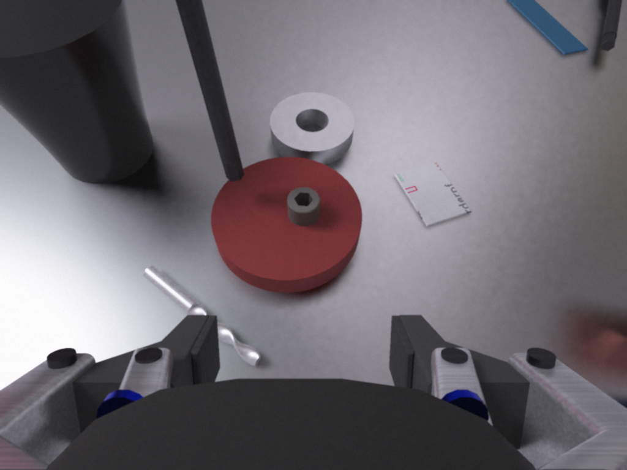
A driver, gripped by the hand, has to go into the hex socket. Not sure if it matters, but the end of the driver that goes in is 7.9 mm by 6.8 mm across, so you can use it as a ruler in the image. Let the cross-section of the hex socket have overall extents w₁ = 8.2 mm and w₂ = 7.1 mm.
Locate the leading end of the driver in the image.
[235, 176]

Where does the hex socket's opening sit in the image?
[303, 199]

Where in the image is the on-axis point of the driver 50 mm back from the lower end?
[206, 65]

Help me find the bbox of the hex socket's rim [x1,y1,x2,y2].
[294, 192, 312, 206]

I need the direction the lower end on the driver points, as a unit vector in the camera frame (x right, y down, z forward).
[0.07, 0.67, 0.74]

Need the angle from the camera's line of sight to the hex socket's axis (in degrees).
37°

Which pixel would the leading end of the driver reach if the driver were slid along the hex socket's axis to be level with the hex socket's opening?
[236, 180]

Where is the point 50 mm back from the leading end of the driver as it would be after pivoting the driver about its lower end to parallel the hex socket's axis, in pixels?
[215, 78]

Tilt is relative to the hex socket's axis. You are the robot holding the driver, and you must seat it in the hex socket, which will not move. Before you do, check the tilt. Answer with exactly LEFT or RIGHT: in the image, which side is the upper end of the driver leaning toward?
LEFT

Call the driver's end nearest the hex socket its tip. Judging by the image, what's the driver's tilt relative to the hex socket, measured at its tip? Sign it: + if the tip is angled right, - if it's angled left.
4°

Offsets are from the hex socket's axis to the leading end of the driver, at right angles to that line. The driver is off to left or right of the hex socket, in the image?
Left

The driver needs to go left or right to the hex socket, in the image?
Right

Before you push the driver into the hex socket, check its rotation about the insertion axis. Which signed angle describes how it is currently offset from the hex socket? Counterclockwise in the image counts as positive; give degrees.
+13°

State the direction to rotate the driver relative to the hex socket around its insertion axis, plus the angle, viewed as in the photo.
clockwise, 13°

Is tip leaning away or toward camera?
toward

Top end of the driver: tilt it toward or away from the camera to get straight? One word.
toward

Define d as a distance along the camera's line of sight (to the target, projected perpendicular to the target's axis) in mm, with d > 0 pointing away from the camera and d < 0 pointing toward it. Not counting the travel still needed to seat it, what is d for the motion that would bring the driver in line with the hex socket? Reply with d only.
-13.7

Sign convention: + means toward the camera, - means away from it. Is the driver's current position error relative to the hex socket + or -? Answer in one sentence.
The error is -.
